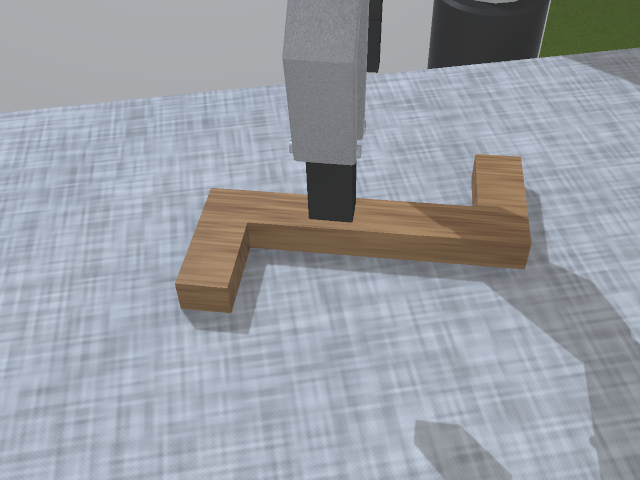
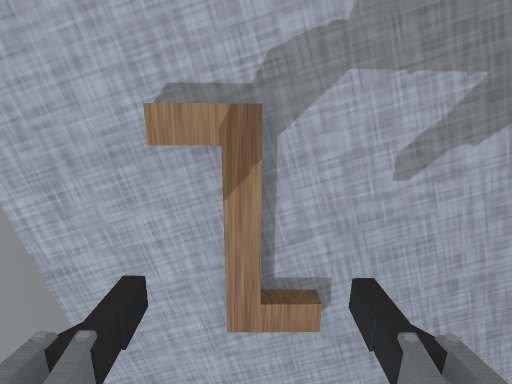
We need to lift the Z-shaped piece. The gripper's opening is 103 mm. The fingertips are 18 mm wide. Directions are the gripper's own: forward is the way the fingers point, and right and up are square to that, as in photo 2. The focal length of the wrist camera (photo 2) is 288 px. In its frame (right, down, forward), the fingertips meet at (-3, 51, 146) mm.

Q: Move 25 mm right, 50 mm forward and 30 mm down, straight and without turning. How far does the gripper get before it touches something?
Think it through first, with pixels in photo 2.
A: Path of the gripper's tip: (249, 292) to (285, 284)
Height above the table: 74 mm to 24 mm
Nothing is in the way.
Answer: All the way

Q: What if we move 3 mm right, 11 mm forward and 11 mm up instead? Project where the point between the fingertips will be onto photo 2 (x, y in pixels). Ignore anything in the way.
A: (256, 261)
